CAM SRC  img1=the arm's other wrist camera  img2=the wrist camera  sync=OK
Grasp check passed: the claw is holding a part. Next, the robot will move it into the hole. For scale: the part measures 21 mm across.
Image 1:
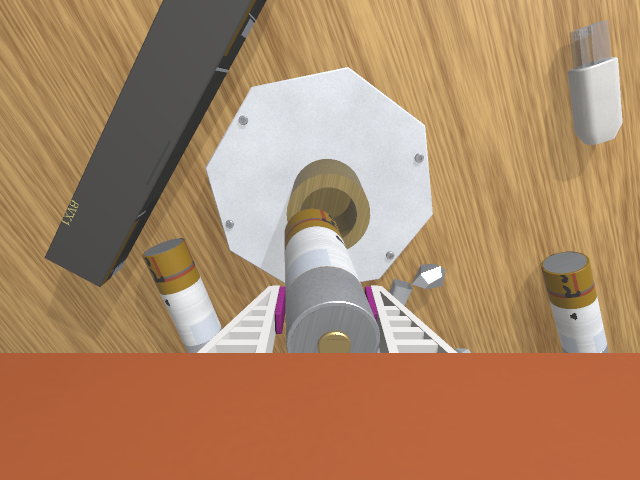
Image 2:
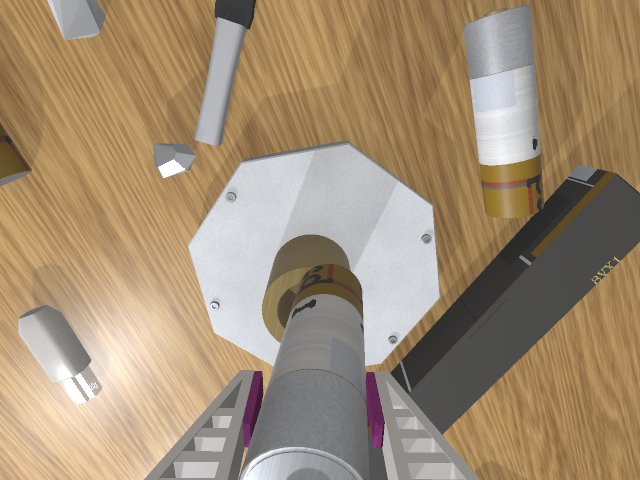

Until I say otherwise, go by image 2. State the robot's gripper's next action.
Swing the part's tail end 5 degrees right, pivoting on its tip. Shift the part 6.7 mm left and 7.3 mm away from the camera. Then slide it straight in.
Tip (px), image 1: [311, 234]
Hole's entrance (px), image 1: [328, 215]
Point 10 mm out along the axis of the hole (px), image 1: [329, 223]
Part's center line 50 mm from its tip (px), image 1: [324, 298]
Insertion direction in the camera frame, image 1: [0.00, -0.36, 0.93]
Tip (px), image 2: [330, 293]
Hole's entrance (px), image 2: [309, 311]
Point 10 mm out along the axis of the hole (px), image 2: [309, 327]
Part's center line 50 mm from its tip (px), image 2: [315, 405]
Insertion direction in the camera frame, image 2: [-0.01, -0.33, 0.94]
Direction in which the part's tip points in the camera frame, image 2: [0.09, -0.33, 0.94]
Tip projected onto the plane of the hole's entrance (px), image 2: [329, 291]
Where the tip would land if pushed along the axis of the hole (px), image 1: [311, 233]
